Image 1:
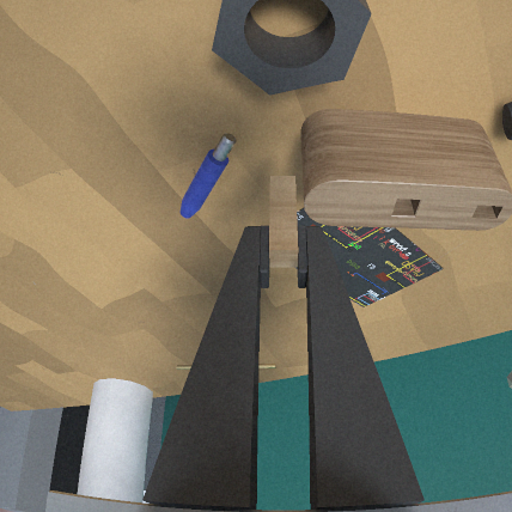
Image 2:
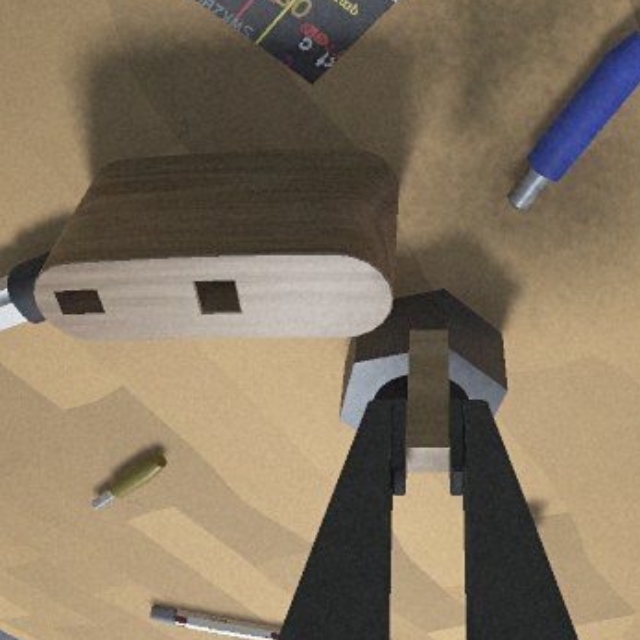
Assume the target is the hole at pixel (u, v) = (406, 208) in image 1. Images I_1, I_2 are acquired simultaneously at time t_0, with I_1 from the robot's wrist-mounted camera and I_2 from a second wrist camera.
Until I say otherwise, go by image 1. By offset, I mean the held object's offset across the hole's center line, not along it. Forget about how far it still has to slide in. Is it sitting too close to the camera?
Yes
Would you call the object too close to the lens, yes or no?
Yes
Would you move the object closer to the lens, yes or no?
No
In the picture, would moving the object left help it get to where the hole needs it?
No
